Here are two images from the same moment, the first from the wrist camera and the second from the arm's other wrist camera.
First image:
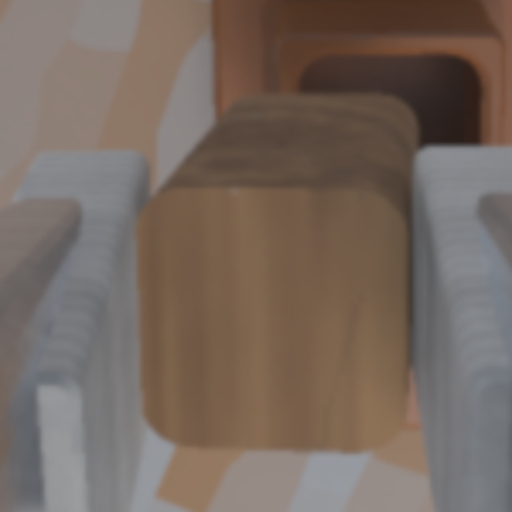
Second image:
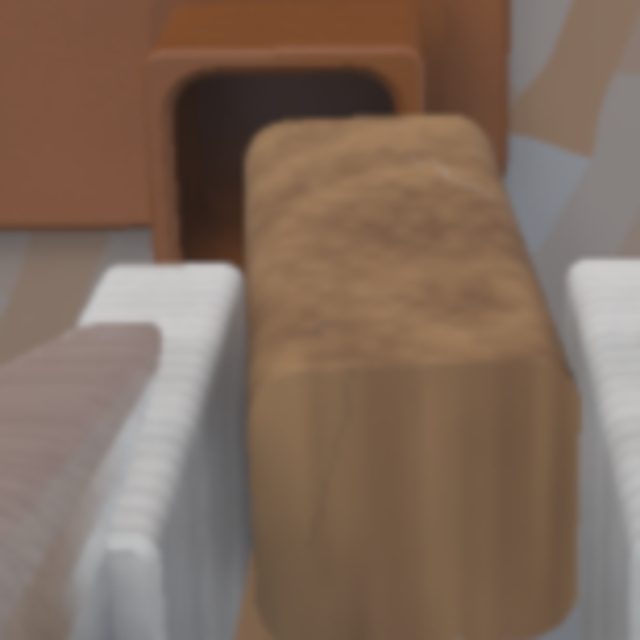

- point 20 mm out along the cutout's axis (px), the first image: (401, 208)
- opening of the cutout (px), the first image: (389, 145)
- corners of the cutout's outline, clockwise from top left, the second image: (168, 77), (396, 74), (400, 288), (180, 291)
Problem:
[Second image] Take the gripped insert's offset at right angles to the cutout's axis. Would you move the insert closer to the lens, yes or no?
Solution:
No
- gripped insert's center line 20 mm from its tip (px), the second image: (391, 355)
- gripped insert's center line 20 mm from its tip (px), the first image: (297, 248)
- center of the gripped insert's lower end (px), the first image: (318, 191)
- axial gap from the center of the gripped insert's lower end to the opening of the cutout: 14 mm
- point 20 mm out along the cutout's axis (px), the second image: (268, 267)
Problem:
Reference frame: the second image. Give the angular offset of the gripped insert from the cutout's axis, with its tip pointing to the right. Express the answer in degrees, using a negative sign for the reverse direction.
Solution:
-5
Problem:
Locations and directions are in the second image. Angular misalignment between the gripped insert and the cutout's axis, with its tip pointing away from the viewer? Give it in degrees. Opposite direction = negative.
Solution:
-4
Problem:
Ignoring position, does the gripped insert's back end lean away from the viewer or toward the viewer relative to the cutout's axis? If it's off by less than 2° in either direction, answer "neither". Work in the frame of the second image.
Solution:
away
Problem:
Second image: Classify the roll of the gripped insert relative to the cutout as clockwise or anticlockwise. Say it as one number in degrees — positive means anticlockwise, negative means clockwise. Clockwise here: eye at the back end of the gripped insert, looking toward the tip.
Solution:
0
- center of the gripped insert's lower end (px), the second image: (370, 232)
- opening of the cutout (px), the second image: (286, 184)
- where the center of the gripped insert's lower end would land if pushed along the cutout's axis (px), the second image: (373, 178)
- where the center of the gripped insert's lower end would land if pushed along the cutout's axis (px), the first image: (318, 149)
